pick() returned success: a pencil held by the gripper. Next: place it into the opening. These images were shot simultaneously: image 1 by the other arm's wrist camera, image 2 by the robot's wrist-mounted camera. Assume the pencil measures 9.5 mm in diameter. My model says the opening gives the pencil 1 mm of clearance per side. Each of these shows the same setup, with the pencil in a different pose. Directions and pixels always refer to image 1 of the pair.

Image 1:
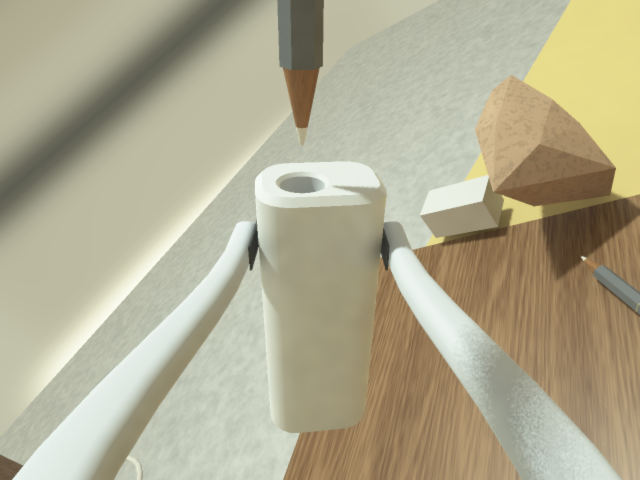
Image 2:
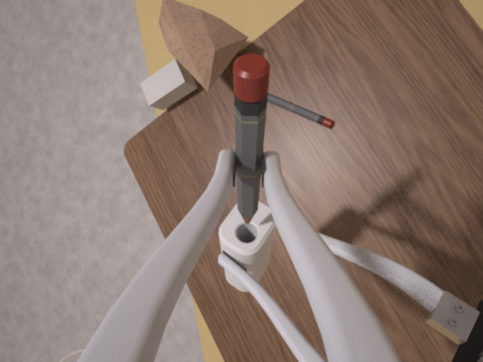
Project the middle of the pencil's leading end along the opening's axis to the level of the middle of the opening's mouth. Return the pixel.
(302, 181)

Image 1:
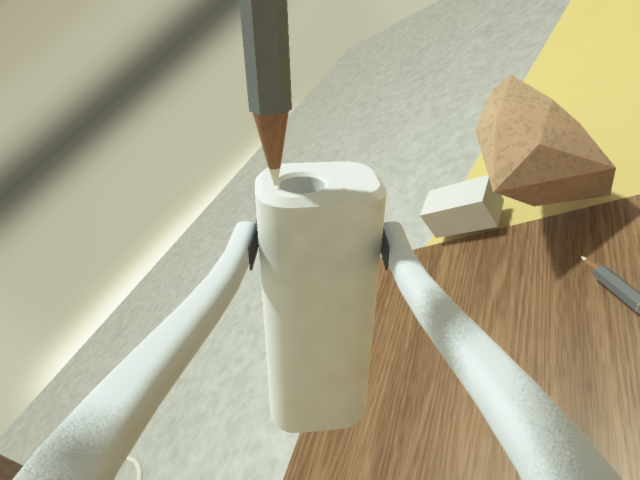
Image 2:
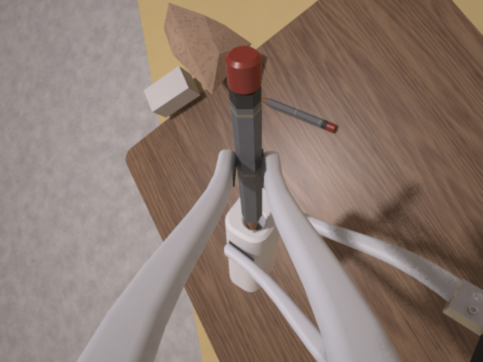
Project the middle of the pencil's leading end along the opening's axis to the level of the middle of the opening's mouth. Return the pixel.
(275, 188)

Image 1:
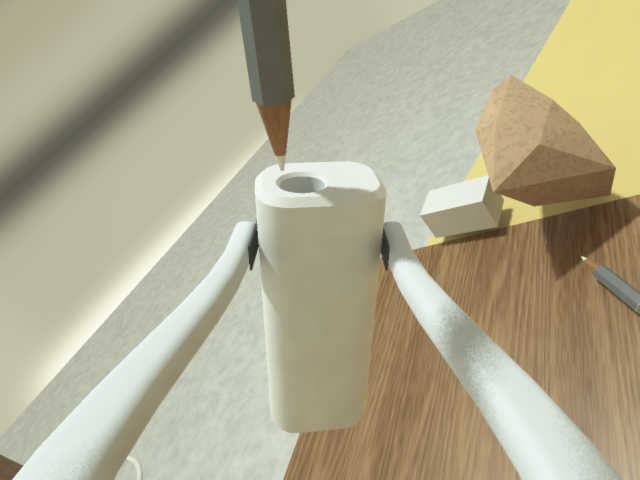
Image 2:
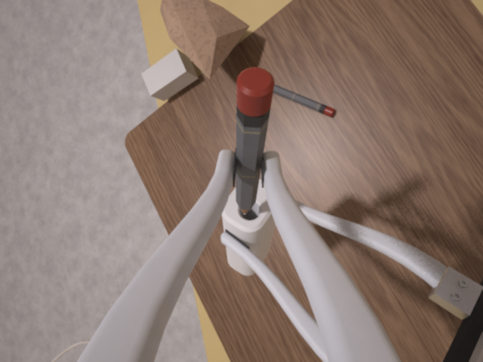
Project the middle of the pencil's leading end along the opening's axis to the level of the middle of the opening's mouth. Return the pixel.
(282, 182)
